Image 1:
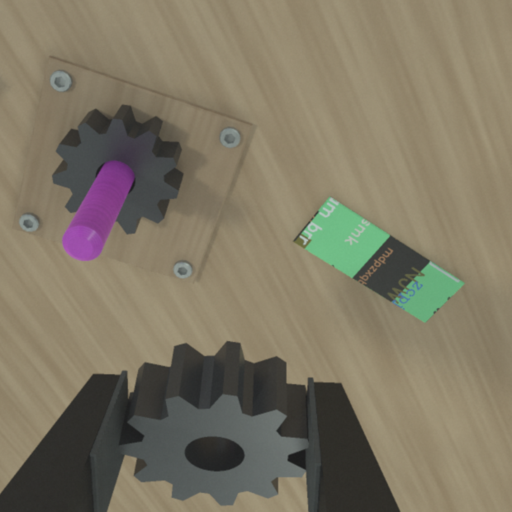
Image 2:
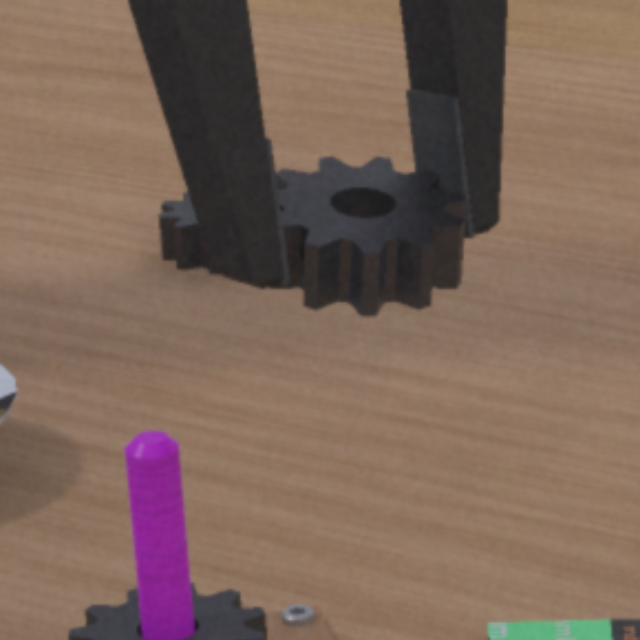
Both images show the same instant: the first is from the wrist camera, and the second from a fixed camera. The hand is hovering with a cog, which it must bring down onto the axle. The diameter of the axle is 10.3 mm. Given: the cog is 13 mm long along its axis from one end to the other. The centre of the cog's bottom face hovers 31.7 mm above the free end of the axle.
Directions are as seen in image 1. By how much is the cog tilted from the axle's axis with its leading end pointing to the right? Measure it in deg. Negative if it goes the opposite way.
-3
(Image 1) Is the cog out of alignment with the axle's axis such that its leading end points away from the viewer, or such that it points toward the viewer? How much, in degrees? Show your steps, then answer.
If it were straight, the cog would be seen about 44° from end-on
It's seen about 53° from end-on
Its back end leans 53 - 44 = 9° away from the viewer, so its leading end points toward the viewer
Answer: 9° toward
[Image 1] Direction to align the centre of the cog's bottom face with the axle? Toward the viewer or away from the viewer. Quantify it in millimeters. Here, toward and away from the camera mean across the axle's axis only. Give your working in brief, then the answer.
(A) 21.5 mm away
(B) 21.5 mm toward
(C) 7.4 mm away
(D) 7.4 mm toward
Image 1: leading end at (219, 400), axle at (80, 247)
Image 2: leading end at (360, 264), axle at (150, 437)
Let g be the gap along the axis, d the offset away from image 1's camera, and s the offset to the right in image 1
s ≈ 40.7 mm
In image 1 it looks 17.1 mm out along the axis: 0.57 g + 0.81 d - 0.17 s = 17.1
In image 2 it looks 28.7 mm out along the axis: 0.92 g - 0.39 d + 0.06 s = 28.7
Solving: g = 31.7 mm, d = 7.4 mm
Answer: D
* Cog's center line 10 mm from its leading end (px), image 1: (215, 441)
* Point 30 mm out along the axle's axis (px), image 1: (42, 321)
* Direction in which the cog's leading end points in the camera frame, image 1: [0.03, -0.59, 0.81]
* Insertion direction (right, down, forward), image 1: [0.03, -0.44, 0.90]
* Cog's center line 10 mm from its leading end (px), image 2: (362, 216)
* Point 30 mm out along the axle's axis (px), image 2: (137, 289)
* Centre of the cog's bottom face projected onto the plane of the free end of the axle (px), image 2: (368, 421)
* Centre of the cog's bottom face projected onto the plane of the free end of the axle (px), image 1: (228, 313)
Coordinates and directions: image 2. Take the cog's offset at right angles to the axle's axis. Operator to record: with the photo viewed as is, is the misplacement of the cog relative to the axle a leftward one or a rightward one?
Rightward
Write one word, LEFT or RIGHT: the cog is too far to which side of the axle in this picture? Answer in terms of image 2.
RIGHT
